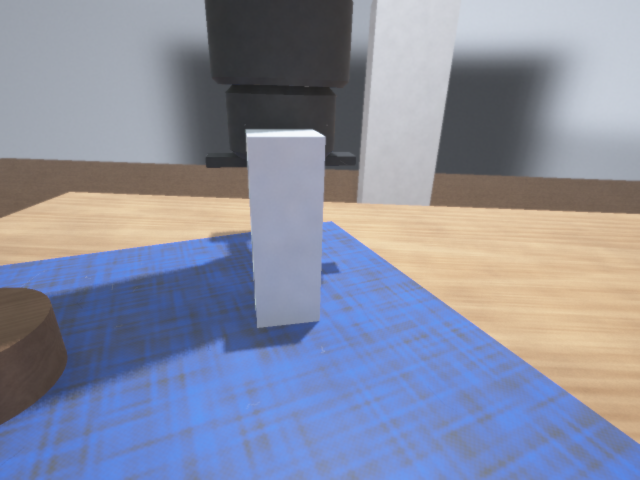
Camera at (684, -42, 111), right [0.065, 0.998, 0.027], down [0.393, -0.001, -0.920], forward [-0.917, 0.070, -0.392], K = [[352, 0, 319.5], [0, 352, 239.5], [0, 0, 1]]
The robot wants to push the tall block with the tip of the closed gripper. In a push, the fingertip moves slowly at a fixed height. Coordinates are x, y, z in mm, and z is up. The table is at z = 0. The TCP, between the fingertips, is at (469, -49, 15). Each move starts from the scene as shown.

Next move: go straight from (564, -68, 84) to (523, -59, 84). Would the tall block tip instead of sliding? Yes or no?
Yes

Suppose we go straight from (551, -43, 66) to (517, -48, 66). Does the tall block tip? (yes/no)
yes
